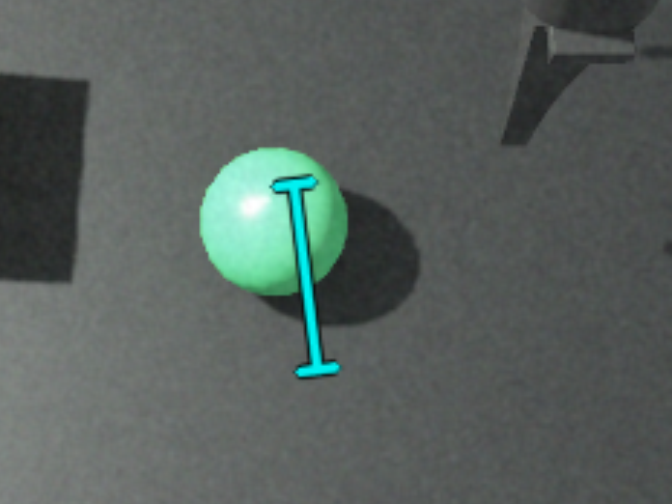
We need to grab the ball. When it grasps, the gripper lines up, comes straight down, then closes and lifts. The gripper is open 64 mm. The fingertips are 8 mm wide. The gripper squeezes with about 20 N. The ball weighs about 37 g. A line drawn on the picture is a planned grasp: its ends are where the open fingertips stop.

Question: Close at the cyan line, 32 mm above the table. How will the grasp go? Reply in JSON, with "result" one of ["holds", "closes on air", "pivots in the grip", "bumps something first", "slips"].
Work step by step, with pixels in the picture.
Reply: Open fingertips: (294, 184) and (317, 369)
Way in: a finger hits the ball at (286, 169).
Answer: {"result": "bumps something first"}
